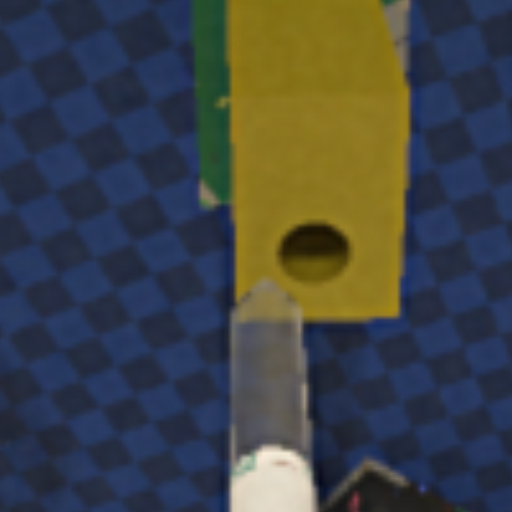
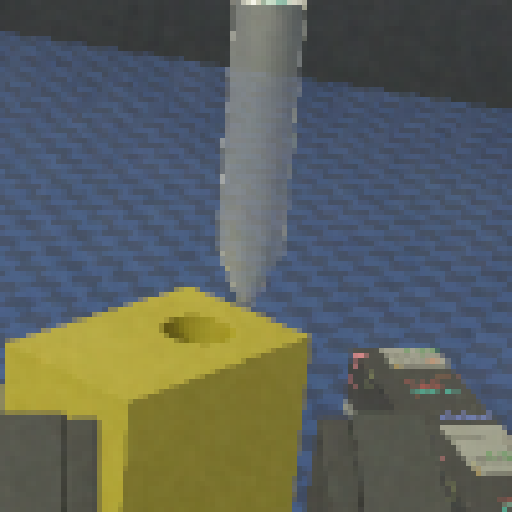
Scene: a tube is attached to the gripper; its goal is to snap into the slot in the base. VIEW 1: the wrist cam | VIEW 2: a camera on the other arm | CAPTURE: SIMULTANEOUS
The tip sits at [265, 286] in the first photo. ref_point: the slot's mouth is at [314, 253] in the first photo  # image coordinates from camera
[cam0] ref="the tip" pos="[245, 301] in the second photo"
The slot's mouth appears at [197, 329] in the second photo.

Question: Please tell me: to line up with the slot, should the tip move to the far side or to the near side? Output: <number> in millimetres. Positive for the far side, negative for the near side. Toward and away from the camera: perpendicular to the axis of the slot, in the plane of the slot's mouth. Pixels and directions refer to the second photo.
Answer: 4
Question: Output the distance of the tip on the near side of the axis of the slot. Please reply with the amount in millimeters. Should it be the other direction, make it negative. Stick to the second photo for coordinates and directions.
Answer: 4
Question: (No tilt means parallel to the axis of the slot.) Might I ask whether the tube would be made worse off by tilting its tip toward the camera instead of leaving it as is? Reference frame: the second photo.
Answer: No
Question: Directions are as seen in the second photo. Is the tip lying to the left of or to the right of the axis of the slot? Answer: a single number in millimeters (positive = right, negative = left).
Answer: 6
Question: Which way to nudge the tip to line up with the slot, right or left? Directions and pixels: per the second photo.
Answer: Left
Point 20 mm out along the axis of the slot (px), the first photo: [324, 333]
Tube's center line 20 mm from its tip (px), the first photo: [268, 366]
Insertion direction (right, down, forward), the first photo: [0.01, -0.71, 0.70]
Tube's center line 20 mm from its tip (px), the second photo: [256, 165]
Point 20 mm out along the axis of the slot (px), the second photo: [209, 196]
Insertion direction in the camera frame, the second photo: [-0.06, 0.93, 0.37]
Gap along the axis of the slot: 6 mm
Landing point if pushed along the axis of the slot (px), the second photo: [241, 343]
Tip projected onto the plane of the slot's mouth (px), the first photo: [263, 262]
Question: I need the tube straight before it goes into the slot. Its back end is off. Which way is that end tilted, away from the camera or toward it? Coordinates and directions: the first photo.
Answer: Toward the camera.
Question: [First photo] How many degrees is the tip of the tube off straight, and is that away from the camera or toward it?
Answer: 3°, away from the camera
